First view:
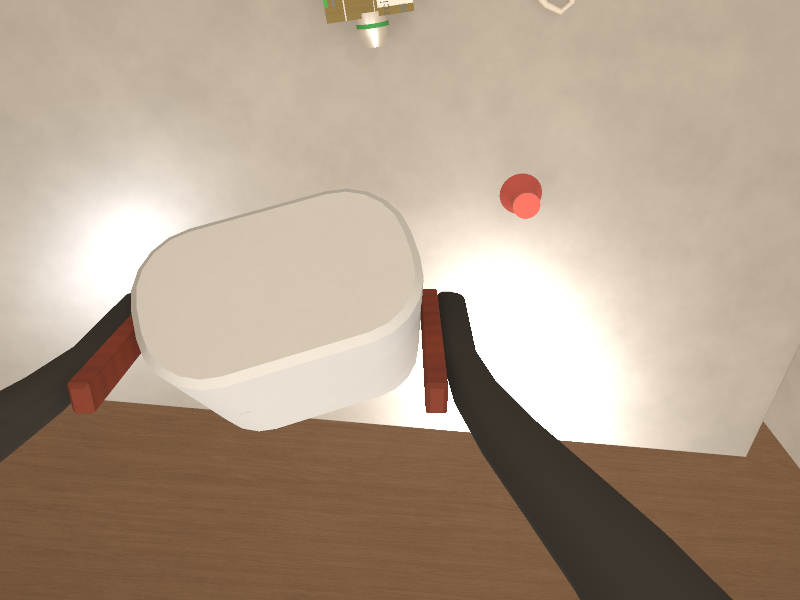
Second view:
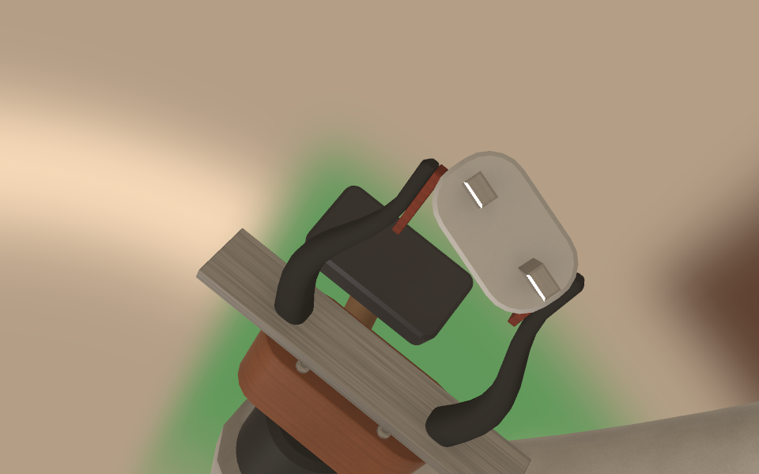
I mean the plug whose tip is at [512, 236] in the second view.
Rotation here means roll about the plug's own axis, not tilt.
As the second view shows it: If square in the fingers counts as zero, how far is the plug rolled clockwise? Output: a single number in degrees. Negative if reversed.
17.6
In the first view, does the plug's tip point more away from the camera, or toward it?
away
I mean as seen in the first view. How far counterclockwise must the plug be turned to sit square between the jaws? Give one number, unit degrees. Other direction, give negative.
-17.6
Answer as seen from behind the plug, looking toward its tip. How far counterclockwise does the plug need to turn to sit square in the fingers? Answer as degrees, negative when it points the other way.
-17.6
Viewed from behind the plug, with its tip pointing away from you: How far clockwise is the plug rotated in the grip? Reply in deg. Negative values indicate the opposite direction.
-17.6
